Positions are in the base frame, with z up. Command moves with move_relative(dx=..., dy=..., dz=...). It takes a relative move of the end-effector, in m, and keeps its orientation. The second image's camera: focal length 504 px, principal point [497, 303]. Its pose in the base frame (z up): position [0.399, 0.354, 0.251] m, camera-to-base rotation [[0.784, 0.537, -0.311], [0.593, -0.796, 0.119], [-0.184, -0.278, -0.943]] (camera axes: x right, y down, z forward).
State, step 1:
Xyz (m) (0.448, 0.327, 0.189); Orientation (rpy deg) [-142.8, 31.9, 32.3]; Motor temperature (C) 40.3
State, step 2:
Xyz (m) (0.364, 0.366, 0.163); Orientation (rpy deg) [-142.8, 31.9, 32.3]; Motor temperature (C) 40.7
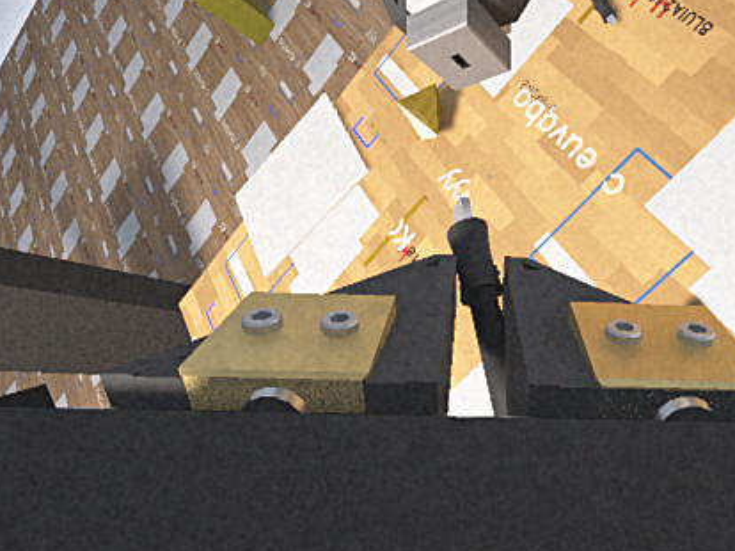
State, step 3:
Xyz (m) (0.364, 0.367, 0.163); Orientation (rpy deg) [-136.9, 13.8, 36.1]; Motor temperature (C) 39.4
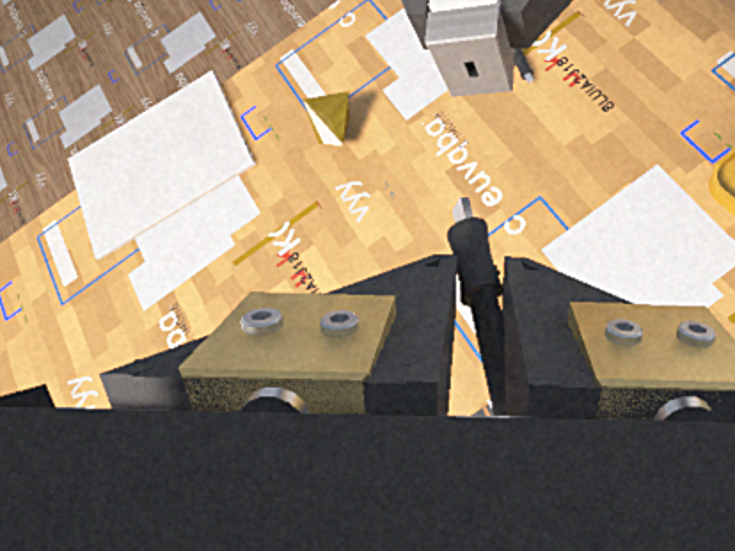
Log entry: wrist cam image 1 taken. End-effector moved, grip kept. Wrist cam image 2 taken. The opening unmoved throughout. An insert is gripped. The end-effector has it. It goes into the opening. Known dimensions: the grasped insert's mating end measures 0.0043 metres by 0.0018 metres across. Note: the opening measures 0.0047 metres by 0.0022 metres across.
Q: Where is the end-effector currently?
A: (0.364, 0.367, 0.163)
